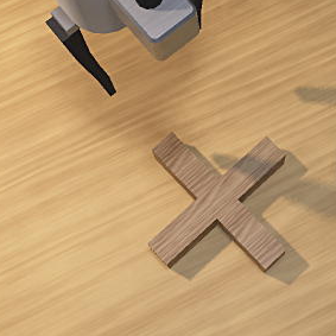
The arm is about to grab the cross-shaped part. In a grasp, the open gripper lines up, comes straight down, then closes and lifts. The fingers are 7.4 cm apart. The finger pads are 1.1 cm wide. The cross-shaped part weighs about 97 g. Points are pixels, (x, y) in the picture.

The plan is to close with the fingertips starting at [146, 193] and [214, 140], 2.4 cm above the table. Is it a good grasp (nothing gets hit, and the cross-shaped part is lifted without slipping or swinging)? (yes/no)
yes
